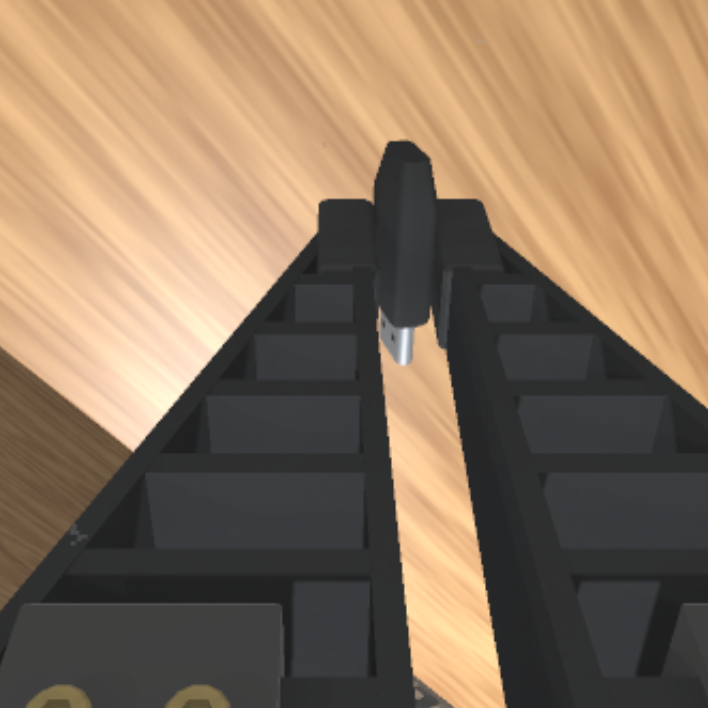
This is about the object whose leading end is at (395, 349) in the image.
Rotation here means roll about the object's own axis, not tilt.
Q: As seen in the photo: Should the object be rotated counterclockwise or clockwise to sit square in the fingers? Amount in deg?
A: 17.2° clockwise
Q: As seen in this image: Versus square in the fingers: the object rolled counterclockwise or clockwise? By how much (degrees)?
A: 17.2° counterclockwise
